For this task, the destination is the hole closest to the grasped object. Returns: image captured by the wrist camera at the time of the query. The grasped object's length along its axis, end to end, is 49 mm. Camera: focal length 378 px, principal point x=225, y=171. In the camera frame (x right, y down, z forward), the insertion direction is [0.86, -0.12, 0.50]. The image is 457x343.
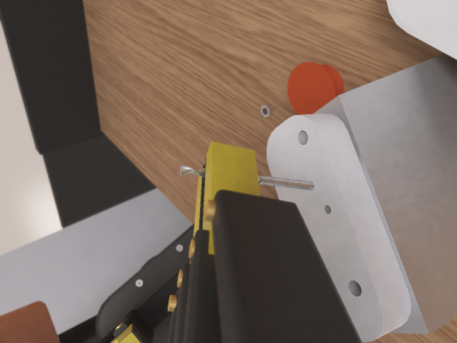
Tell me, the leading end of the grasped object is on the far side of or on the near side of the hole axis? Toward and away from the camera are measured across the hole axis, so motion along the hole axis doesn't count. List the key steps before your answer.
Leading end at x=312, y=186, hole at x=327, y=209
Gap along the axis ≈ 6.8 mm
Pushed straight in, it lands at x=325, y=183
Its miss has a component of 4.5 px to the near side
Scale that way ≈ 1.97 px/mm
Offset = 4.5 / 1.97 = 2.3 mm
So: near side
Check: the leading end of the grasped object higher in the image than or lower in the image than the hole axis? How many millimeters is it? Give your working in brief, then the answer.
Leading end at x=312, y=186, hole at x=327, y=209
Gap along the axis ≈ 6.8 mm
Pushed straight in, it lands at x=325, y=183
Its miss has a component of 25.7 px toward the top of the picture
Scale that way ≈ 2.77 px/mm
Offset = 25.7 / 2.77 = 9.3 mm
So: higher, 9.3 mm
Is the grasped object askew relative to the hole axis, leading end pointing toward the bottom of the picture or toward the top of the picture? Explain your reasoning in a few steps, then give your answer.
Leading end at x=312, y=186
30 mm back along its center line: x=236, y=176
If it were straight, that would be at x=241, y=199
The difference has a component of 23.9 px toward the top of the picture
At about 3.15 px/mm, that's 23.9 / 3.15 = 7.6 mm
Its tail end leans asin(7.6 / 30) = 15° that way, so its leading end points toward the bottom of the picture
So: down
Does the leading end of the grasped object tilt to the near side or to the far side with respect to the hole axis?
near side
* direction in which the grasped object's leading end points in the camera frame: [0.91, 0.12, 0.41]
